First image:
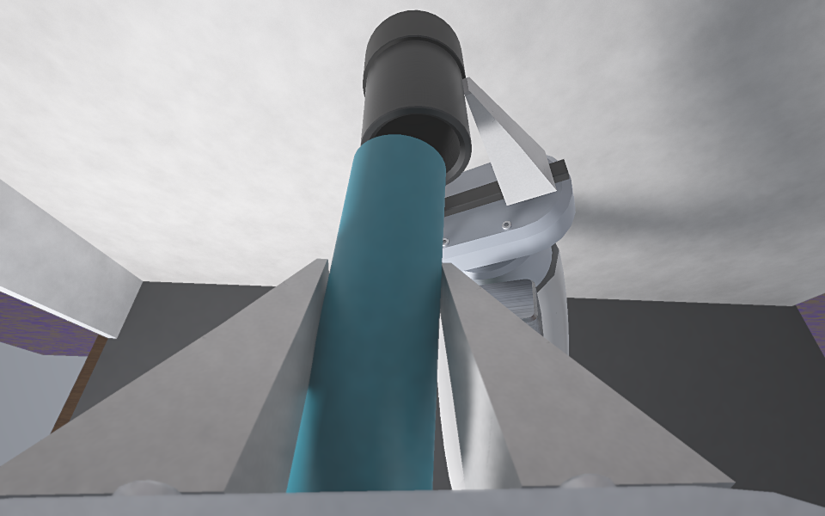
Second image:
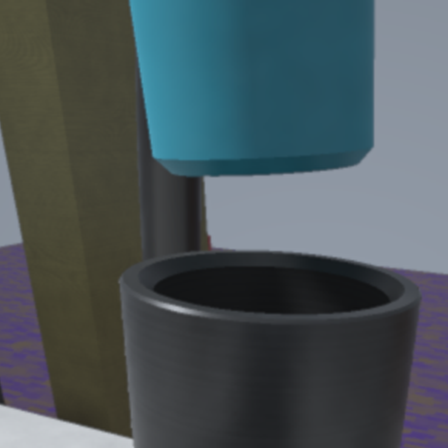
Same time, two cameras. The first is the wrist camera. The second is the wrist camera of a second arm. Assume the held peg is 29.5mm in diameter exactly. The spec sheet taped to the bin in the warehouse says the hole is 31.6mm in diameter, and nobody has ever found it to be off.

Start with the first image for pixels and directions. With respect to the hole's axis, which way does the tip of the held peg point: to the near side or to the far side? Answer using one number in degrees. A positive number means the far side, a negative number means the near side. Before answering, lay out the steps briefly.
If it were straight, the held peg would be seen about 44° from end-on
It's seen about 47° from end-on
Its tail end leans 47 - 44 = 3° to the far side, so its tip points to the near side
Answer: -3
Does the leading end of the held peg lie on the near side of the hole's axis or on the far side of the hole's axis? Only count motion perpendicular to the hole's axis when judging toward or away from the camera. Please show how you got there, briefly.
The first image: tip at (400, 166), hole at (416, 155)
The second image: tip at (265, 166), hole at (273, 278)
Let g be the gap along the axis, d the offset away from the first image's camera, and s the offset to the right in the first image
s ≈ -5.5 mm
In the first image it looks 3.0 mm out along the axis: 0.68 g + 0.74 d + 0.02 s = 3.0
In the second image it looks 14.5 mm out along the axis: 0.98 g - 0.19 d - 0.1 s = 14.5
Solving: g = 12.8 mm, d = -7.5 mm
Answer: near side
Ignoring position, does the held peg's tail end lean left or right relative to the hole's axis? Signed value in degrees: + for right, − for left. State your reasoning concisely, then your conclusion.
Tip at (400, 166)
50 mm back along its center line: (381, 315)
If it were straight, that would be at (398, 312)
The difference has a component of 17.9 px left
At about 4.01 px/mm, that's 17.9 / 4.01 = 4.5 mm
Its tail end leans asin(4.5 / 50) = 5° that way, so its tip points right
Answer: -5
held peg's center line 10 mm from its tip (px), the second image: (259, 81)
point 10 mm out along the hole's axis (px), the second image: (276, 197)
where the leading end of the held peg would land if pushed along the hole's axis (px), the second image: (263, 263)
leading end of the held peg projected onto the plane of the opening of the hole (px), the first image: (400, 138)
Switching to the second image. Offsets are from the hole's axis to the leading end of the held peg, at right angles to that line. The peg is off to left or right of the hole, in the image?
Left
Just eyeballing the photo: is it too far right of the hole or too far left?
It's too far left.
